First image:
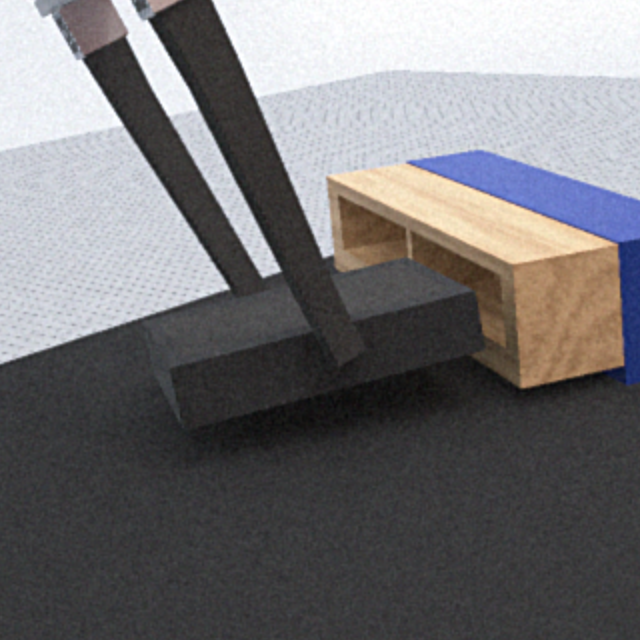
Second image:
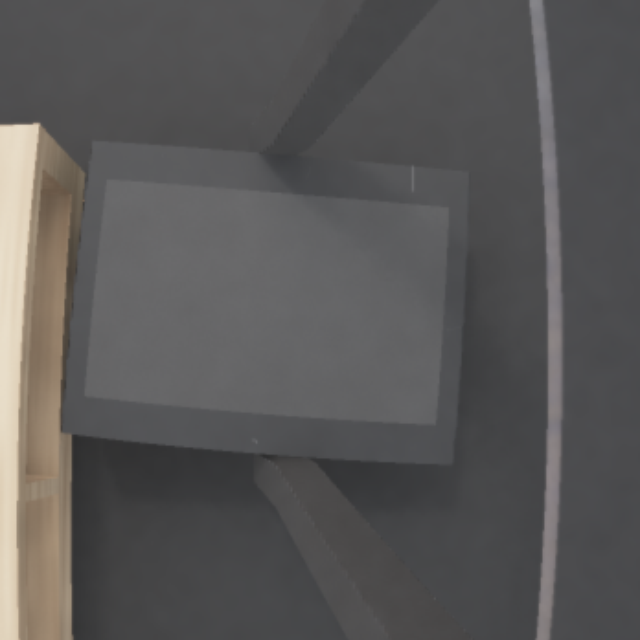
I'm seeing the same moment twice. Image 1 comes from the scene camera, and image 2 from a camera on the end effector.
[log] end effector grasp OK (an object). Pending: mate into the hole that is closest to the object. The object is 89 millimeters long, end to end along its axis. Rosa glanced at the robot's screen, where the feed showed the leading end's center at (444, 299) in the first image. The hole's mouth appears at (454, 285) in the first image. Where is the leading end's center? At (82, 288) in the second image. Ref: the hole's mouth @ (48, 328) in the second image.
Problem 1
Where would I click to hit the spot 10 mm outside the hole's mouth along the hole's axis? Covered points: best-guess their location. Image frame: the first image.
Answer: (425, 290)
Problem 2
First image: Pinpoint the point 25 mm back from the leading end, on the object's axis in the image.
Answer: (368, 319)
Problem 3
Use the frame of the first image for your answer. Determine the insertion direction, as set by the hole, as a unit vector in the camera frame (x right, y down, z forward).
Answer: [0.92, -0.17, 0.36]
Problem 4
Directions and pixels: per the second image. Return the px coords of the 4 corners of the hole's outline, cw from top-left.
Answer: (42, 168), (71, 194), (58, 476), (25, 483)
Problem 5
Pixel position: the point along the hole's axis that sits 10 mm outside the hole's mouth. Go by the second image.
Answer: (87, 329)
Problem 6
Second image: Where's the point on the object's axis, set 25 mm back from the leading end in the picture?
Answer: (185, 297)
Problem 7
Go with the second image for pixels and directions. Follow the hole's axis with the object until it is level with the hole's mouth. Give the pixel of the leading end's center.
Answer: (51, 287)
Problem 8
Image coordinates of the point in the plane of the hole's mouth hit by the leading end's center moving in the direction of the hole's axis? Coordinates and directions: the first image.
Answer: (467, 295)
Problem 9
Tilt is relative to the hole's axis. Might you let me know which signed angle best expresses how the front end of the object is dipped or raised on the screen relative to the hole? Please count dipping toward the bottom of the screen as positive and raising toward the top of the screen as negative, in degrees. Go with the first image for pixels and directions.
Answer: -3°
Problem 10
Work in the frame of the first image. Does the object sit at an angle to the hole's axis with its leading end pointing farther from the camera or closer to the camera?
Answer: closer
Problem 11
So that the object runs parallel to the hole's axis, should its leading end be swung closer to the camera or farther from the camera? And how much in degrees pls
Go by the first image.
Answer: 5 deg farther
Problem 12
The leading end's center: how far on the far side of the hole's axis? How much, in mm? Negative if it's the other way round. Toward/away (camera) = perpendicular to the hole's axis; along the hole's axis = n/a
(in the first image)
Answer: -9.2
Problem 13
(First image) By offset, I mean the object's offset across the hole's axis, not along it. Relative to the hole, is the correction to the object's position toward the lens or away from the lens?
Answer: Away from the lens
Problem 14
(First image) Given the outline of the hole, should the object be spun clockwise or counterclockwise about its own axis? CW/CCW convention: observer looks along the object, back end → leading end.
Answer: clockwise
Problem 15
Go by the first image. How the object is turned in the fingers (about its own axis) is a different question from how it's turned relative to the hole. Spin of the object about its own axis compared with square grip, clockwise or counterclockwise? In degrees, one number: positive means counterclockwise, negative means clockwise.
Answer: -5
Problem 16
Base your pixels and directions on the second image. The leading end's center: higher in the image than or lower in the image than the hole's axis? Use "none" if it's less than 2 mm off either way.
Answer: higher
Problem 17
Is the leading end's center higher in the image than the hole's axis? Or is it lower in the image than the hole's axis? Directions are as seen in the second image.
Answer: higher
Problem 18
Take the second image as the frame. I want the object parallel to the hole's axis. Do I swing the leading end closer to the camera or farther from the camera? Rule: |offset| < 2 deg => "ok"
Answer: farther
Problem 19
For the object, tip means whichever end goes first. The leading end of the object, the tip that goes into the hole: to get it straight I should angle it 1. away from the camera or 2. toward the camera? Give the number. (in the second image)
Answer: 1
